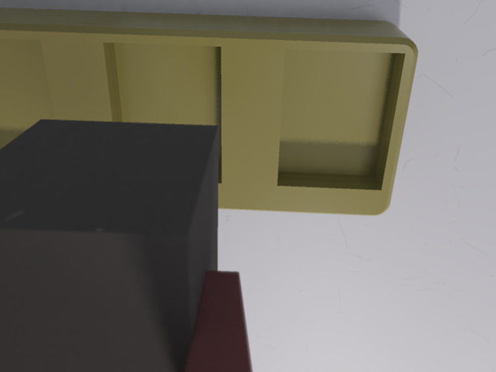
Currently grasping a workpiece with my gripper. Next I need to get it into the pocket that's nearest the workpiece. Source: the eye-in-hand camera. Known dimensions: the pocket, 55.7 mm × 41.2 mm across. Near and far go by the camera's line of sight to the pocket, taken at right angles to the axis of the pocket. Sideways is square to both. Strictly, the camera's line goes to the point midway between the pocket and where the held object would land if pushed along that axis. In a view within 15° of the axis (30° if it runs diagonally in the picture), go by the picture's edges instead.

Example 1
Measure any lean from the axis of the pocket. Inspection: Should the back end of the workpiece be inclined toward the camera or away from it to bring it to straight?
The back end should be inclined 4° away from the camera.

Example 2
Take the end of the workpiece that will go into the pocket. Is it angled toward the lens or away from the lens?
Away from the lens

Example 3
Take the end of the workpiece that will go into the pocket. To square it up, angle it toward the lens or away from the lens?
Toward the lens

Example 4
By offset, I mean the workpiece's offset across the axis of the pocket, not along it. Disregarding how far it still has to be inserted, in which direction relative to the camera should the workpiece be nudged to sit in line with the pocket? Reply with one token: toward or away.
away

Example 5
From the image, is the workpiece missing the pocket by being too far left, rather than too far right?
No

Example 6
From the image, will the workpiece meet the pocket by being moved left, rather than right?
Yes

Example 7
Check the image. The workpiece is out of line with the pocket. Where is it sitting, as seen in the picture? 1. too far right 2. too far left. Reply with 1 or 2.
1
